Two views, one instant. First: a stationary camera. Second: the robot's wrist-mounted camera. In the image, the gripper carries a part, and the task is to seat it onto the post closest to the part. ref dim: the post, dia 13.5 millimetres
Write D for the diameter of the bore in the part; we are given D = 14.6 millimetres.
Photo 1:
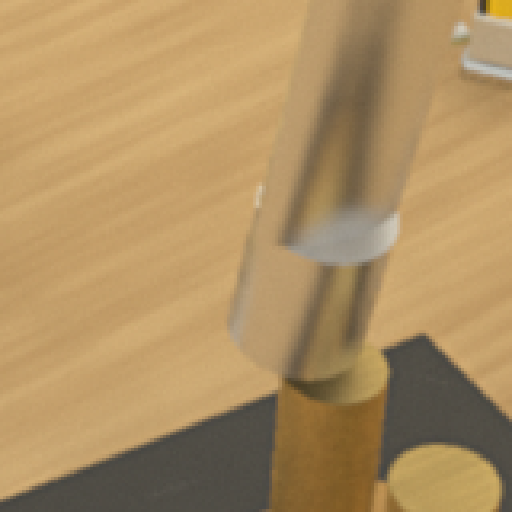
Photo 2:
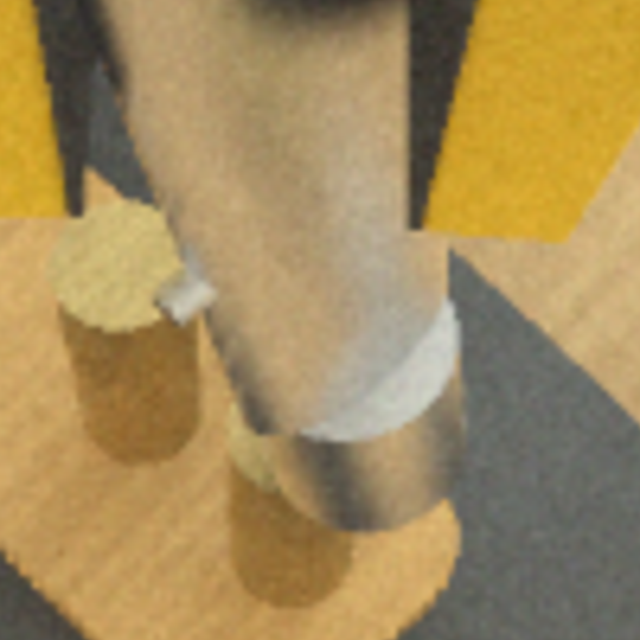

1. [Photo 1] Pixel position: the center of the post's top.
(334, 368)
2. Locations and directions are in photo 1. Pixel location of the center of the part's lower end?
(294, 329)
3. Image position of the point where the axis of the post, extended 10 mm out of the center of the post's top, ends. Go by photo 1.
(340, 309)
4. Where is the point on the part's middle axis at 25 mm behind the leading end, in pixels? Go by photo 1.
(334, 190)
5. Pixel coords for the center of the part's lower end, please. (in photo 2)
(367, 442)
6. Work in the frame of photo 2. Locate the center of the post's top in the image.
(301, 429)
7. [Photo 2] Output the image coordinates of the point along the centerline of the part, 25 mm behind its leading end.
(340, 318)
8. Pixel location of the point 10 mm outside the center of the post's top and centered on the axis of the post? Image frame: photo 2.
(304, 390)
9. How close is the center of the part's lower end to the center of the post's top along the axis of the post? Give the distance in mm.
3.2 mm
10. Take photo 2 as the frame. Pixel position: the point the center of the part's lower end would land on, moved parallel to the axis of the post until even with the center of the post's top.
(365, 454)
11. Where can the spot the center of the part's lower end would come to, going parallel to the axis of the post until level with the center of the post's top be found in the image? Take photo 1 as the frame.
(293, 347)
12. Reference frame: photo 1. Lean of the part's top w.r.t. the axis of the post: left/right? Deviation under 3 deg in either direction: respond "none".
Right
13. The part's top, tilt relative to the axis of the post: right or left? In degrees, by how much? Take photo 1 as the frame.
8 deg right
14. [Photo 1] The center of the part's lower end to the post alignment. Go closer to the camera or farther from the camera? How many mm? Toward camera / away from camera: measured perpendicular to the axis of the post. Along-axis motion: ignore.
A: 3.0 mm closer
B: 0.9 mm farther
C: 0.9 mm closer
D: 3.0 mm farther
A
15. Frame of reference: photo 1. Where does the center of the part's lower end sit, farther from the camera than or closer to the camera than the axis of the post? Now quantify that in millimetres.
3.0 mm farther
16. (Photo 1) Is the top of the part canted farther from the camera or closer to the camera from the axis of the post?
Closer
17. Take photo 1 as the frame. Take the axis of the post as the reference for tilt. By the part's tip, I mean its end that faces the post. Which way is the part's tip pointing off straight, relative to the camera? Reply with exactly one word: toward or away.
away
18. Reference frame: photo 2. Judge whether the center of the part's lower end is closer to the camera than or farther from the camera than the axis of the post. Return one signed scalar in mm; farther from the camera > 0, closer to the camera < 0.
-1.5
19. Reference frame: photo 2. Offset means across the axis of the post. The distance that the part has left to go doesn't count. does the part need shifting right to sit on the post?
no
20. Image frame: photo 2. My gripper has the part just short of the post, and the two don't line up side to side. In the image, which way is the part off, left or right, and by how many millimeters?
Right, 6.0 mm
